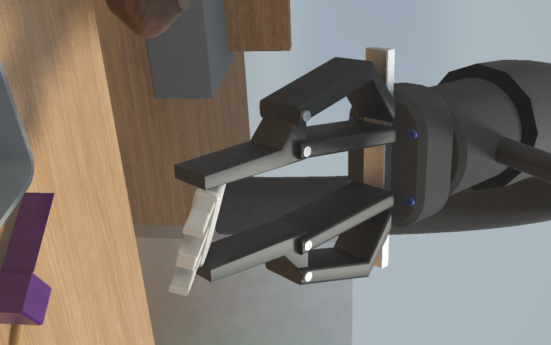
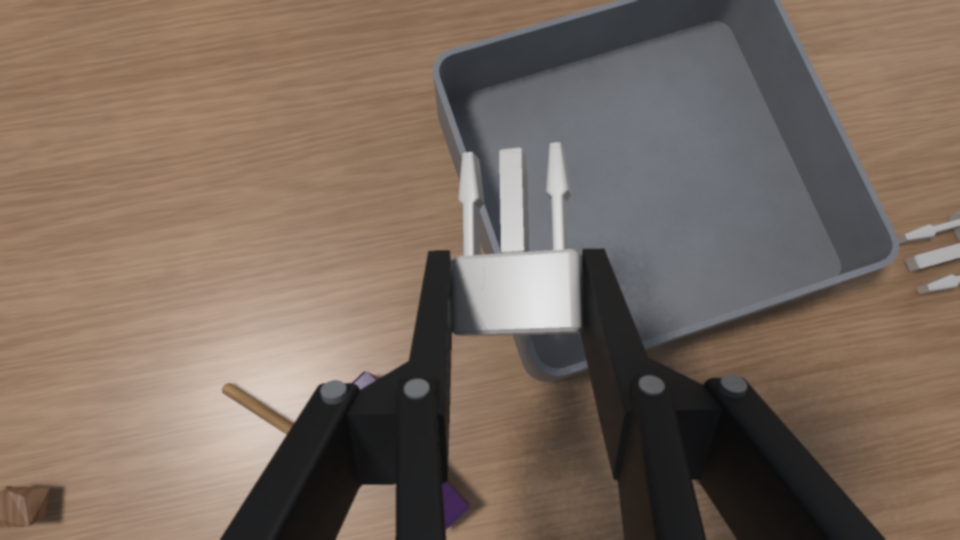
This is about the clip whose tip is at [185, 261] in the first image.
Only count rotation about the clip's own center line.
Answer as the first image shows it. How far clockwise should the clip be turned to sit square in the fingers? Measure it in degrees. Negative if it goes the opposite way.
-16.5
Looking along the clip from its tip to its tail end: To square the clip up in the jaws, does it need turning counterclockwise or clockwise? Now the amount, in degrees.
16.5° counterclockwise
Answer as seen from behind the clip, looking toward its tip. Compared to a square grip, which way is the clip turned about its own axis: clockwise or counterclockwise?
Counterclockwise
